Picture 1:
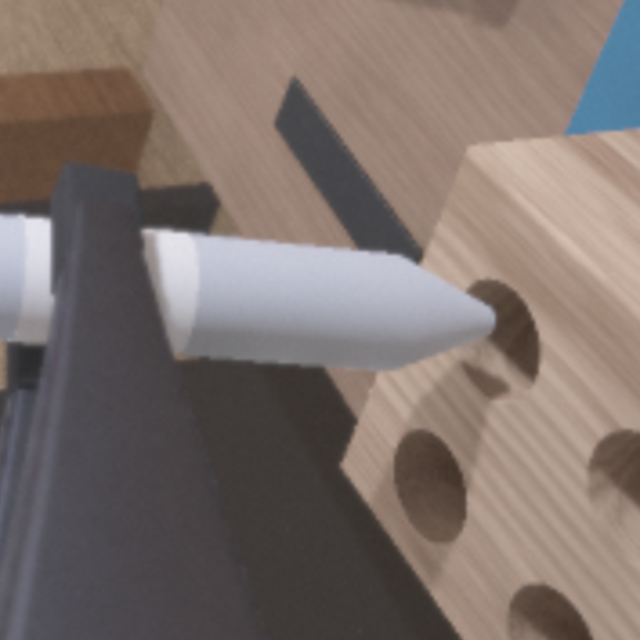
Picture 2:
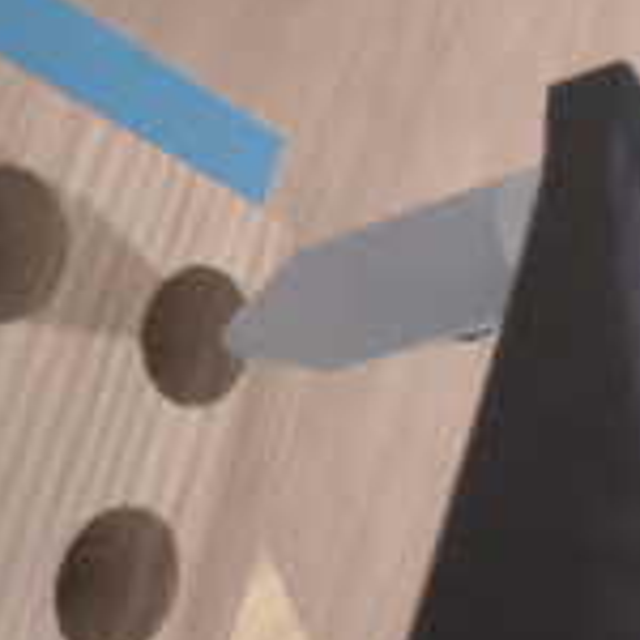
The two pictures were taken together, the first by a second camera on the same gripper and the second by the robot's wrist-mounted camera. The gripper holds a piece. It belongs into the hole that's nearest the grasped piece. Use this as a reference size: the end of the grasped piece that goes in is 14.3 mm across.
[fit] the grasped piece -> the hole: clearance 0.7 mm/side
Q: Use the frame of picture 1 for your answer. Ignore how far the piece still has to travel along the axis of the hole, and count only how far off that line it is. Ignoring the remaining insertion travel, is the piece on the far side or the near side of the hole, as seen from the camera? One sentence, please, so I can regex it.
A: It is on the near side.
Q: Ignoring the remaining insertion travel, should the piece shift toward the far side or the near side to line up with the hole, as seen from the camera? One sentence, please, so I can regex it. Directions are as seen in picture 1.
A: It should shift toward the far side.
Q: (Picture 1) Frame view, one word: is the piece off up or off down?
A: up
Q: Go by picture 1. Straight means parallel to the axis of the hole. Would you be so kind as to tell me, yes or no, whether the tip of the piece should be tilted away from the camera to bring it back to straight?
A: Yes
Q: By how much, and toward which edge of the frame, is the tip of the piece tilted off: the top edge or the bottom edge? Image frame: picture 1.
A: 13° toward the bottom edge
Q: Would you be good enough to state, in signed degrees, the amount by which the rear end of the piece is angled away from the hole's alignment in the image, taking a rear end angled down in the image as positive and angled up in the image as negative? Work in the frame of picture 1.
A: -13°
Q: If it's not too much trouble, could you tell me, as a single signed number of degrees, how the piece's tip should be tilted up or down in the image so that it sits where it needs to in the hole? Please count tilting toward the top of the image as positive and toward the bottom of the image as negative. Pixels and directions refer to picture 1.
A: +13°
